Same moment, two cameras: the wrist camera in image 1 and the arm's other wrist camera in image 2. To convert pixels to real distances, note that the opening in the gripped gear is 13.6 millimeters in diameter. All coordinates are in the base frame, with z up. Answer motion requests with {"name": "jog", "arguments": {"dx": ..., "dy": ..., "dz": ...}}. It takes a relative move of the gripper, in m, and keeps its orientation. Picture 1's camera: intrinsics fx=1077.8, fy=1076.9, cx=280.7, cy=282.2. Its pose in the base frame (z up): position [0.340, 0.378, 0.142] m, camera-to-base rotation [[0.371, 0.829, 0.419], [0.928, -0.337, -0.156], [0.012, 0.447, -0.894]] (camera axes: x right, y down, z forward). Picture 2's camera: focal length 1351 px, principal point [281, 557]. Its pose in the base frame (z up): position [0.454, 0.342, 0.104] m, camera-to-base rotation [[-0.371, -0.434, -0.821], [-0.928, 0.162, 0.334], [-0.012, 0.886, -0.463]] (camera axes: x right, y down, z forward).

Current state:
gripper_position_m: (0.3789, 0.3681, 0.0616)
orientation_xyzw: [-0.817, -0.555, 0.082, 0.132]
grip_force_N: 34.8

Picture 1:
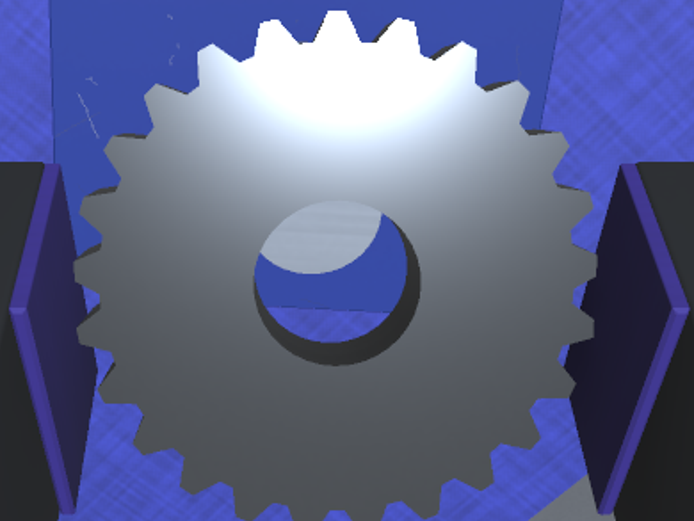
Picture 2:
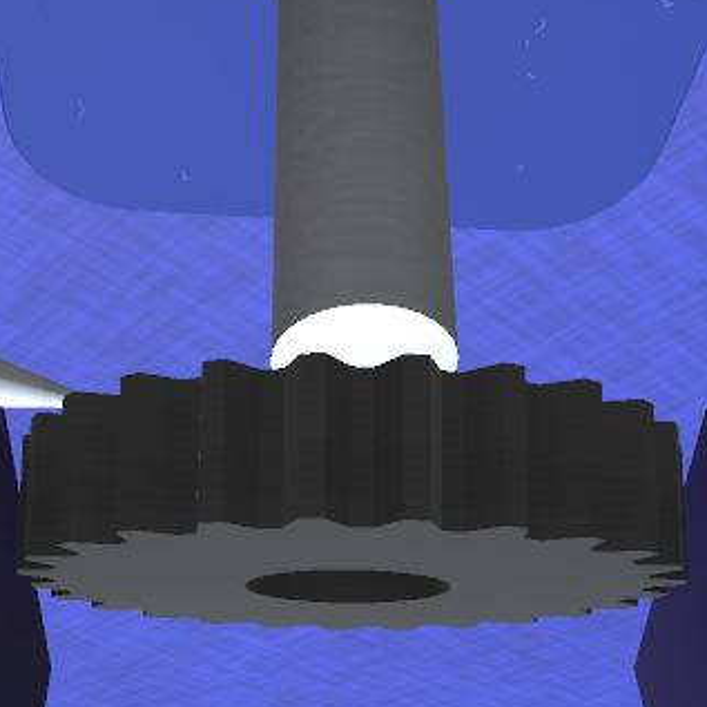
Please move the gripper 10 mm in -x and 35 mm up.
{"name": "jog", "arguments": {"dx": -0.0100, "dy": 0.0000, "dz": 0.0350}}

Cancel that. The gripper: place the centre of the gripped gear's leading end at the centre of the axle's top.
{"name": "jog", "arguments": {"dx": -0.0020, "dy": -0.0006, "dz": -0.0090}}
